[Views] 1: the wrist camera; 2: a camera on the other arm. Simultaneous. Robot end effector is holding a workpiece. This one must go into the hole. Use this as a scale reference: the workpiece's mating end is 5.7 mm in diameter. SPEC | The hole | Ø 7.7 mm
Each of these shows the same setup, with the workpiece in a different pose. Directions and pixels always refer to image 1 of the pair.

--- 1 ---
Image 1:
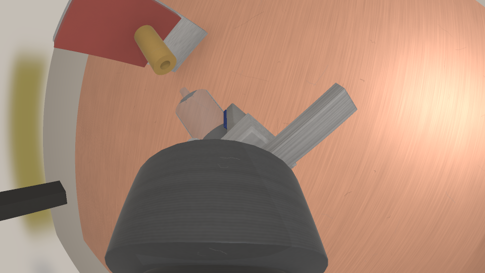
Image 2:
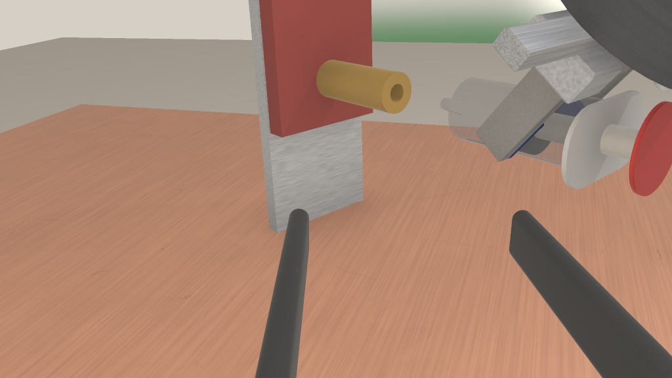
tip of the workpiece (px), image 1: (182, 90)
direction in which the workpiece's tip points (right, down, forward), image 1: [-0.61, -0.77, 0.21]

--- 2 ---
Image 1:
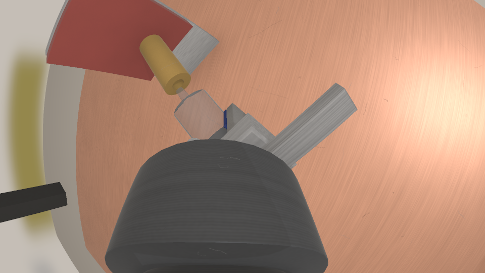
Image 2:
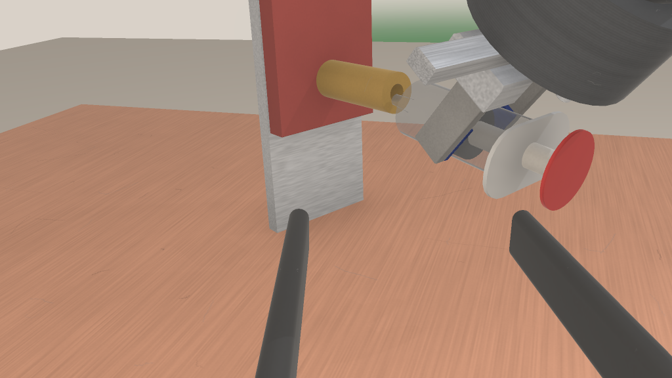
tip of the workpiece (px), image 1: (179, 89)
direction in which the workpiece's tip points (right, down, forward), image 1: [-0.65, -0.76, 0.08]

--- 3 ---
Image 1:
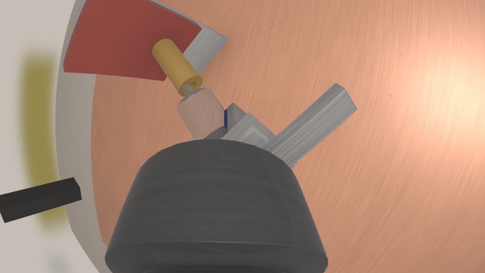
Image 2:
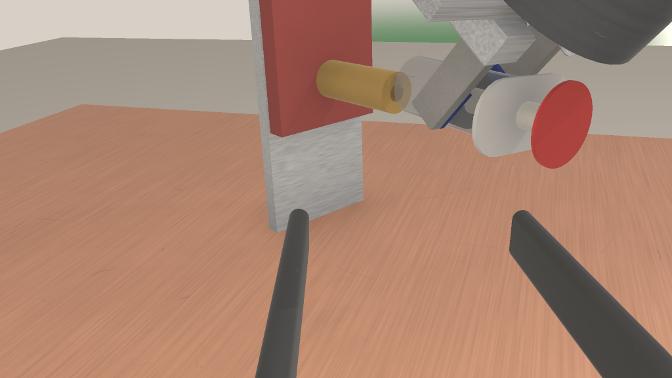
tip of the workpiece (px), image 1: (185, 85)
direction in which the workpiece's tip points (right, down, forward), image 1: [-0.55, -0.82, 0.15]

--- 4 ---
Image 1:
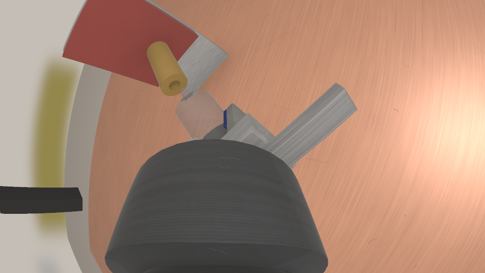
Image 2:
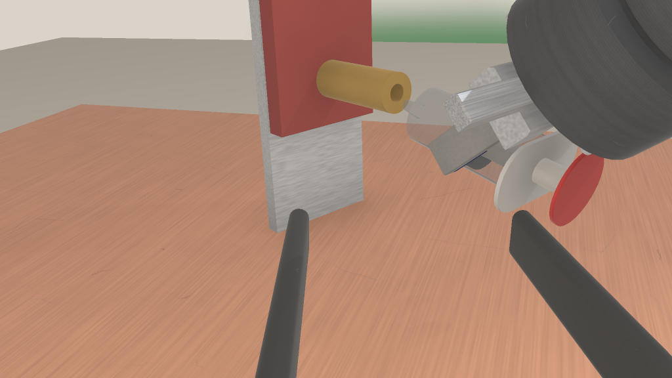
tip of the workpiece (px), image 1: (183, 90)
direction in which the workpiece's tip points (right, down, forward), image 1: [-0.61, -0.77, 0.22]

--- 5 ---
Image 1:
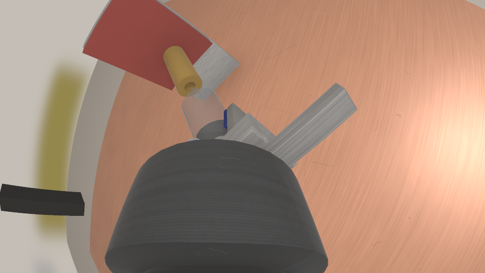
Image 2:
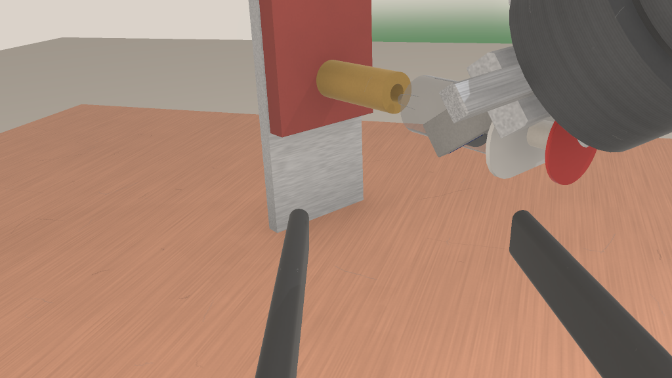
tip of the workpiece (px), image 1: (193, 90)
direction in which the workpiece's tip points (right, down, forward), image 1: [-0.45, -0.78, 0.44]

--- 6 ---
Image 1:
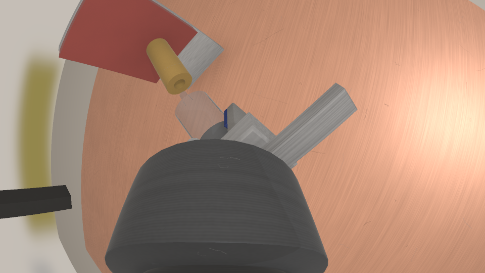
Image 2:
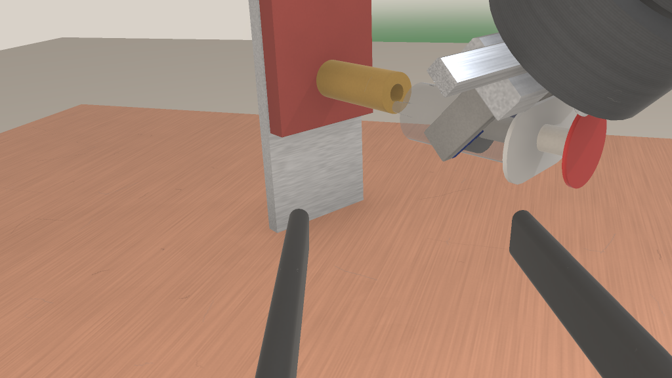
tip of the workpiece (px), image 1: (182, 94)
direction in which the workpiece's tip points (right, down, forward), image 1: [-0.63, -0.72, 0.31]
